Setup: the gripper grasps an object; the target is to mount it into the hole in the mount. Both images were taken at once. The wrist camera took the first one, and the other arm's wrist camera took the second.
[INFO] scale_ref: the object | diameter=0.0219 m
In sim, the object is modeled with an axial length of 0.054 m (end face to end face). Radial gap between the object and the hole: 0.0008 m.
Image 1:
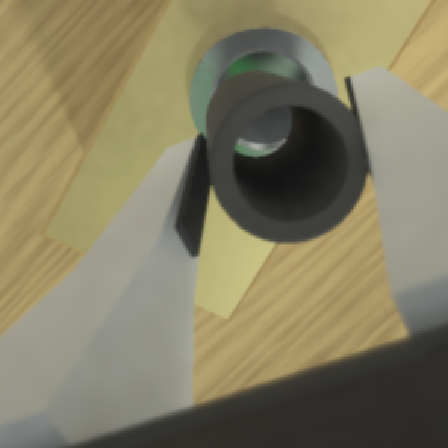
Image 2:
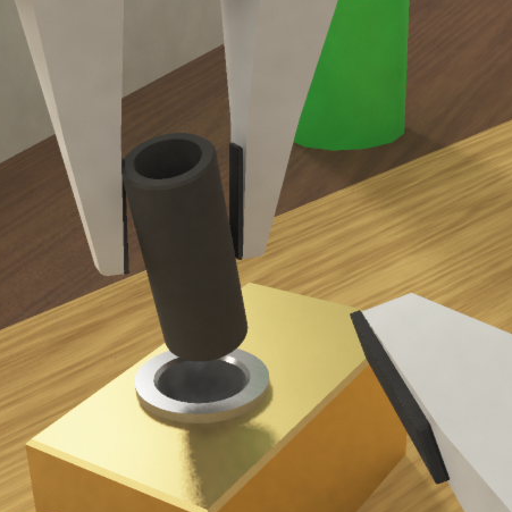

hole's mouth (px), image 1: x=263, y=100
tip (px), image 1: x=256, y=120
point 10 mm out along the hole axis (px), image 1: x=264, y=115
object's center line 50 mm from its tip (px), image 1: x=287, y=158
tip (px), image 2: x=205, y=331
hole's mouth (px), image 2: x=201, y=377
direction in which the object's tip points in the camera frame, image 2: [0.21, 0.74, 0.64]
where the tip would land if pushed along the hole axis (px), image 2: x=208, y=378
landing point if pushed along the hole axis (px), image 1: x=256, y=98
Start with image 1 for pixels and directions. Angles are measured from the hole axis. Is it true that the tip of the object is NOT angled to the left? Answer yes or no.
no
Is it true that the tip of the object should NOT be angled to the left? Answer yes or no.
yes
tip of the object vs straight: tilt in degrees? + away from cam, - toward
+15°
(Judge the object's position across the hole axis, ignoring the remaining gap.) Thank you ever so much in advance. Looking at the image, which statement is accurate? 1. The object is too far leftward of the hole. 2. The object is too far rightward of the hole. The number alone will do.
1
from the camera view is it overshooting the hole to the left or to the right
to the left
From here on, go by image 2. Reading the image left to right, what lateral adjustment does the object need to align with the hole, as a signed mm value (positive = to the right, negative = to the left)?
-1.8 mm
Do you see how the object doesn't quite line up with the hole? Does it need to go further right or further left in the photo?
It needs to go further left.
